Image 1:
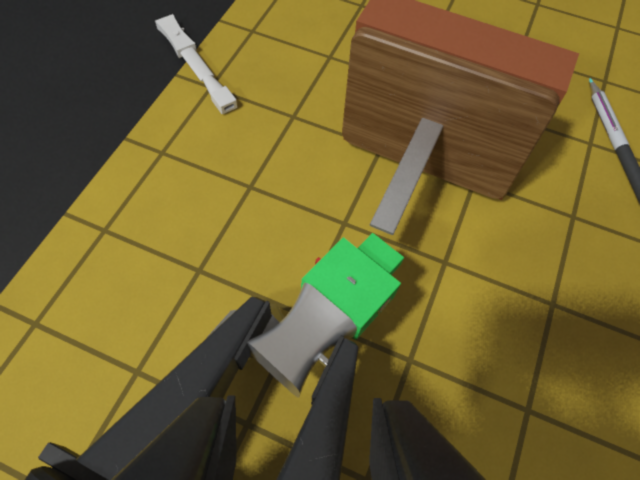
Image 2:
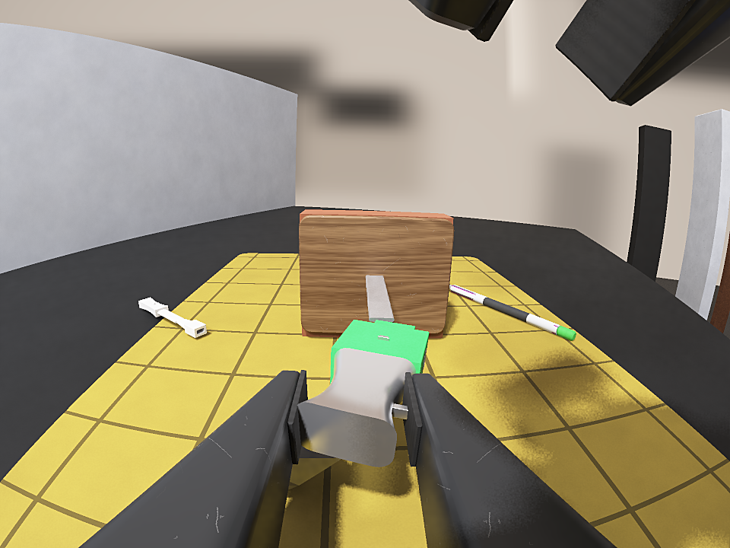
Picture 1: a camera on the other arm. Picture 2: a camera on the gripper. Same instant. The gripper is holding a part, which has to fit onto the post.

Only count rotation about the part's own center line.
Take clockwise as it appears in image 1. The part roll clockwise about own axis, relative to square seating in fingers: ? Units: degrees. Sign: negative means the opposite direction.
2
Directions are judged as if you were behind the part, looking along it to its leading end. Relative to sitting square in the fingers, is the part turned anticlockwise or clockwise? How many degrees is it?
2° clockwise
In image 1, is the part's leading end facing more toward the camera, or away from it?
Away
